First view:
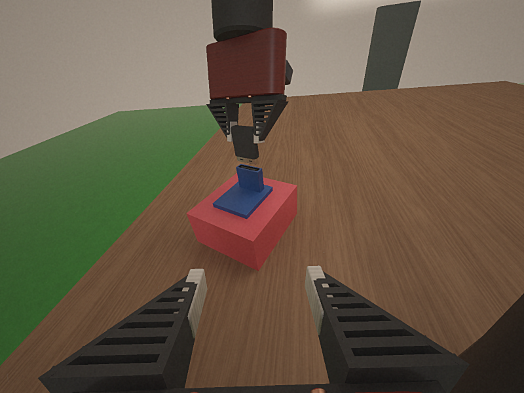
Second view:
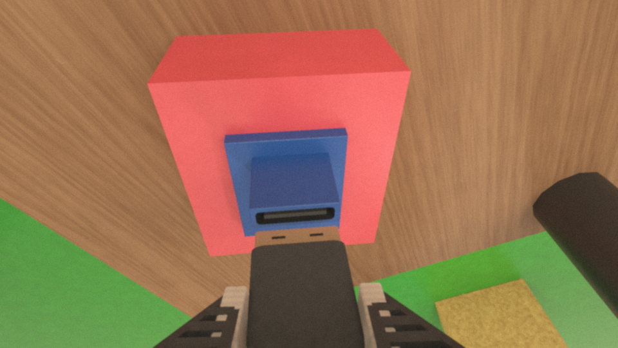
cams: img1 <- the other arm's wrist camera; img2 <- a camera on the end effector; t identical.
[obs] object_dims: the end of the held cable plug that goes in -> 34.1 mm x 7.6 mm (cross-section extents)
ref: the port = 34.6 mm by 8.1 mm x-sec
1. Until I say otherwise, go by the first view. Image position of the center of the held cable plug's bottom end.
(247, 161)
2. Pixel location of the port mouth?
(248, 167)
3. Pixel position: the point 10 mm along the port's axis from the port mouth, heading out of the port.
(247, 161)
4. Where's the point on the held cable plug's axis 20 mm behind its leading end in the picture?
(245, 148)
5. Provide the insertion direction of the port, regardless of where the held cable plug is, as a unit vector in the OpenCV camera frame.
[0.10, 0.80, 0.60]
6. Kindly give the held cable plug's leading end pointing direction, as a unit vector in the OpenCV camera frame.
[0.11, 0.80, 0.59]
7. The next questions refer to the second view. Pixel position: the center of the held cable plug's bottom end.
(297, 234)
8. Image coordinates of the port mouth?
(295, 215)
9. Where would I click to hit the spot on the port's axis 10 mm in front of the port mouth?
(297, 234)
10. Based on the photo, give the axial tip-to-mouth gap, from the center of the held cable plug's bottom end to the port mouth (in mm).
10
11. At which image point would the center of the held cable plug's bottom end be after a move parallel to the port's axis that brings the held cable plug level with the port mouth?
(295, 215)
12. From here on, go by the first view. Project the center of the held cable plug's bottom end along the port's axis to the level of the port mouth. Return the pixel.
(248, 167)
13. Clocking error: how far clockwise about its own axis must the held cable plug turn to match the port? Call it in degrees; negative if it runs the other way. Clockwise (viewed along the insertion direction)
0
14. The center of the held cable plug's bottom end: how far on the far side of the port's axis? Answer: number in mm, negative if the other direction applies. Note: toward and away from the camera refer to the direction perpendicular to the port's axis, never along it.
0
